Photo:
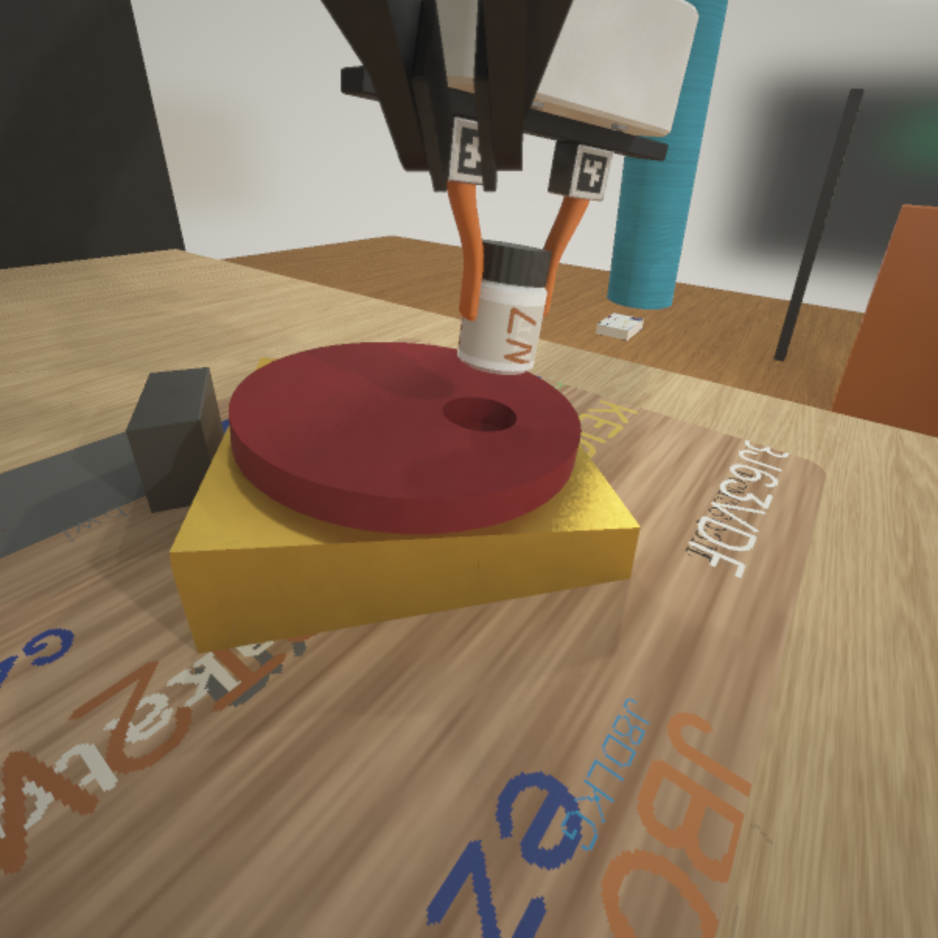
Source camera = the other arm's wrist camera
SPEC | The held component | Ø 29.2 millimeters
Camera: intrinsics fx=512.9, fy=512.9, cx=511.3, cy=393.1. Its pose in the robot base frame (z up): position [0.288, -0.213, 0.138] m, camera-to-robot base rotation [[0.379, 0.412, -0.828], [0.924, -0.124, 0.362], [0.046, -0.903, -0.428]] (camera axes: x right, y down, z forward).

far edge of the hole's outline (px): (482, 397)
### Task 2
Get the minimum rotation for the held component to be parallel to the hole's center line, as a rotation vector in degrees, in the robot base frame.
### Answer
[2, 4, 0]
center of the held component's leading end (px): (494, 363)
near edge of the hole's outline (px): (477, 430)
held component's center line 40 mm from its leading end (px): (511, 256)
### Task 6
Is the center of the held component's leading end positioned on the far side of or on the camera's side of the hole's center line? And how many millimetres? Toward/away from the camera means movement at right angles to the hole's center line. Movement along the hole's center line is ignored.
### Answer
camera's side, 3.4 mm
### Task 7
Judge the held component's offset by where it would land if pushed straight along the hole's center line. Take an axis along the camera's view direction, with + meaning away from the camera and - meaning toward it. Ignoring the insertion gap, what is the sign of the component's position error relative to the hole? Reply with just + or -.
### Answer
-
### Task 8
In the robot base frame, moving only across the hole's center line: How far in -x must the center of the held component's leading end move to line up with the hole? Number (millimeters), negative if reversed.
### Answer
4.3
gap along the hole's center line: 23.2 mm
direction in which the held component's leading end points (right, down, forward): [-0.16, 0.93, 0.32]
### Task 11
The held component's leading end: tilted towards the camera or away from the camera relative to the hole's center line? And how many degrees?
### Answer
towards, 5°
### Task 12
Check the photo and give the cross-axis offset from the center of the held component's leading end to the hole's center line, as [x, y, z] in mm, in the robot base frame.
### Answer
[-4.3, -1.4, 0.2]
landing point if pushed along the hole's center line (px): (486, 418)
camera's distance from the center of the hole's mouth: 20.7 cm
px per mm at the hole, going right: 2.5
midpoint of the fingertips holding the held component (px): (504, 316)
